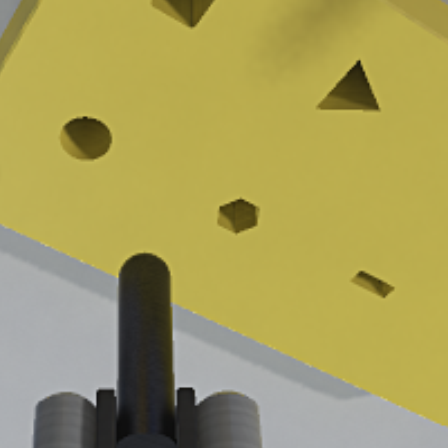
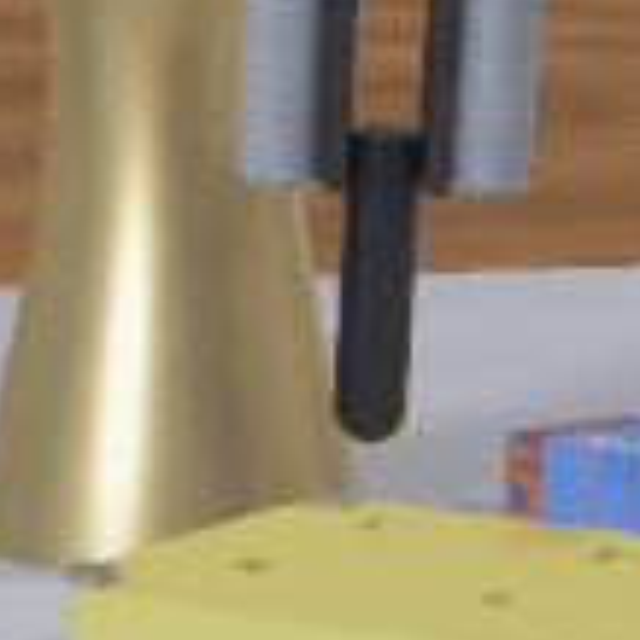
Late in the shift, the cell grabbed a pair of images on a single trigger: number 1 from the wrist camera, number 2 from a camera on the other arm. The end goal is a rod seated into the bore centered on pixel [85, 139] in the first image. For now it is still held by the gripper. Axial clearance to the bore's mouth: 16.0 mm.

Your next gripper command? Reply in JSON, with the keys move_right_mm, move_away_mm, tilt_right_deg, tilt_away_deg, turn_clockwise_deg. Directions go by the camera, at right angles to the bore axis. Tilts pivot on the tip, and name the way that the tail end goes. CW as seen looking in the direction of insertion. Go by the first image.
{"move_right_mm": -10.1, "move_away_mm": -10.4, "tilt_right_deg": -2, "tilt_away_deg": -6, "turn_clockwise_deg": 0}
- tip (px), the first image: (144, 259)
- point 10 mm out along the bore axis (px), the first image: (82, 178)
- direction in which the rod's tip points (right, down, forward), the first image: [0.03, -0.79, 0.61]
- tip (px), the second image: (368, 442)
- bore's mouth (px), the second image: (272, 565)
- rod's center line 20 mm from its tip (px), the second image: (378, 257)
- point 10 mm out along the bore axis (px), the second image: (273, 477)
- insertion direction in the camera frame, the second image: [-0.03, 0.96, 0.26]
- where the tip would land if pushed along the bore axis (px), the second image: (364, 588)
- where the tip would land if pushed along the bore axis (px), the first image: (145, 194)
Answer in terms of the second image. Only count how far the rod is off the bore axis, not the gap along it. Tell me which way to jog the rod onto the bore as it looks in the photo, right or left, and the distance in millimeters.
Left, 10.1 millimeters
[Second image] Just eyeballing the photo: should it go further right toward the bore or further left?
It should go further left.
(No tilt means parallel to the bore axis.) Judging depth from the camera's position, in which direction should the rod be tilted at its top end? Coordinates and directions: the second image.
Away from the camera's position
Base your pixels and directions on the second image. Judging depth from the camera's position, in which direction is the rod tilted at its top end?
Toward the camera's position
